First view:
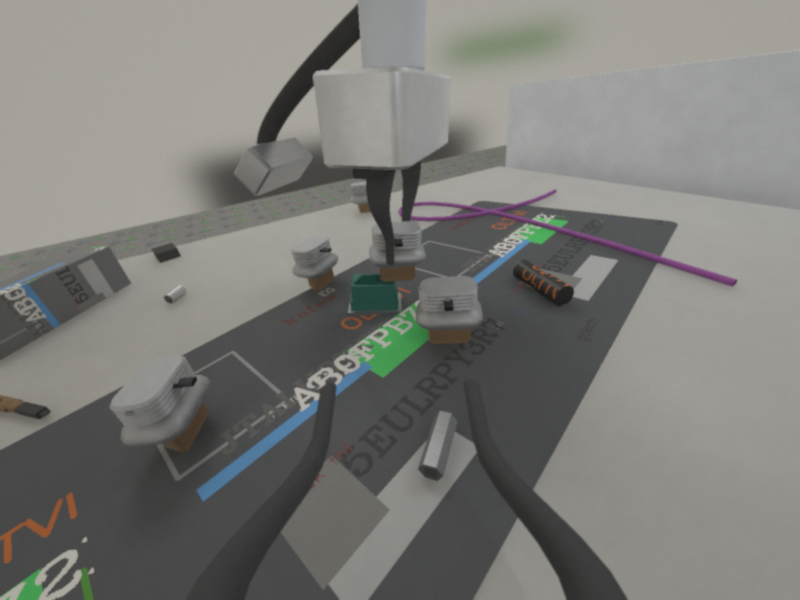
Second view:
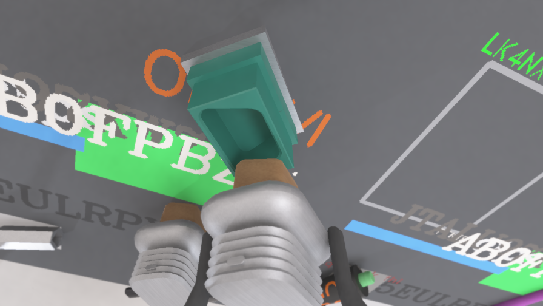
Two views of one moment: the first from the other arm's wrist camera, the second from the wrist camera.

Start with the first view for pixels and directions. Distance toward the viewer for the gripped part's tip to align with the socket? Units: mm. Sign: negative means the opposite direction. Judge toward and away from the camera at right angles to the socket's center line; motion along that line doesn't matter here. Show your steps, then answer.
The first view: leading end at [397, 276], socket at [373, 279]
The second view: leading end at [272, 177], socket at [245, 141]
Let g be the gap along the axis, d the offset away from the first view's camera, and s the offset to the right in the first view
s ≈ 20.7 mm
In the first view it looks 1.0 mm out along the axis: 0.89 g + 0.46 d - 0.02 s = 1.0
In the second view it looks 11.2 mm across the axis (right is positive): 0.89 d + 0.46 s = 11.2
Solving: g = 0.6 mm, d = 1.9 mm
Final answer: 1.9
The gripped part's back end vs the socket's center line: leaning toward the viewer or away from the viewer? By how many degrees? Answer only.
toward, 3 degrees
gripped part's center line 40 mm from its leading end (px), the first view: [396, 234]
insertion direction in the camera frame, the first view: [0.02, 0.85, 0.53]
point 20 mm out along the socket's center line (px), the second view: [242, 187]
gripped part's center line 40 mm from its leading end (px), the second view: [269, 282]
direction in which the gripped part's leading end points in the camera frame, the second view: [0.03, -0.73, 0.69]
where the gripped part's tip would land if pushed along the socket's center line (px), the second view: [272, 176]
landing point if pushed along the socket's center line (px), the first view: [397, 277]
